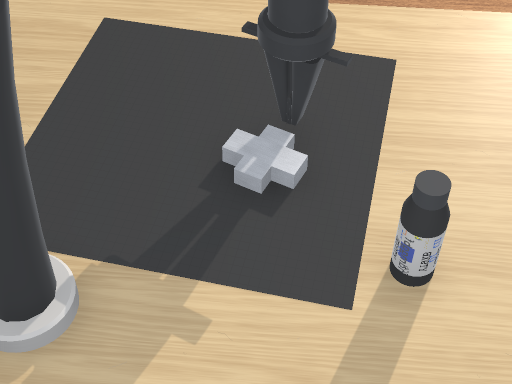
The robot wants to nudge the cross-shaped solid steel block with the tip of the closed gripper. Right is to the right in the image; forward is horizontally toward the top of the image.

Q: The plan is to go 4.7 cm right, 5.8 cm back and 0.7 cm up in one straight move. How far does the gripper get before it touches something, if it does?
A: All the way
